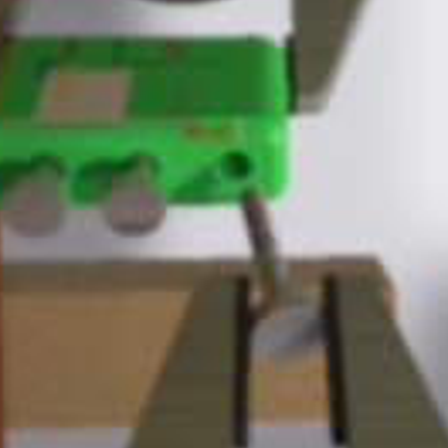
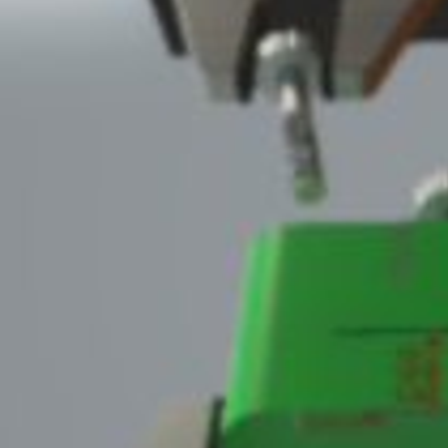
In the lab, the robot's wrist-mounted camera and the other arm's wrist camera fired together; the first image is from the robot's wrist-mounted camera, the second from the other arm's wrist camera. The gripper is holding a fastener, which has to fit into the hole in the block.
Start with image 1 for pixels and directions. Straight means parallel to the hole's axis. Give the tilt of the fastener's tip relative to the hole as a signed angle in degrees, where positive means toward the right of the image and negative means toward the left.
-9.4°

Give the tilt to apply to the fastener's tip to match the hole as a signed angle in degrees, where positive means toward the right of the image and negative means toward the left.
+9.4°

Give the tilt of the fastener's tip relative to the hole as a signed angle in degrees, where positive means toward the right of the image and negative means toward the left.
-9.4°

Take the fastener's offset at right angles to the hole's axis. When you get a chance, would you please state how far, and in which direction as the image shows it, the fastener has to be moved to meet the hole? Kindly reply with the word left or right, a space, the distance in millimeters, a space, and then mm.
left 2.8 mm

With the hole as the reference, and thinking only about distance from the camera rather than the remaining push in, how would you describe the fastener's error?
Closer to the camera than the target
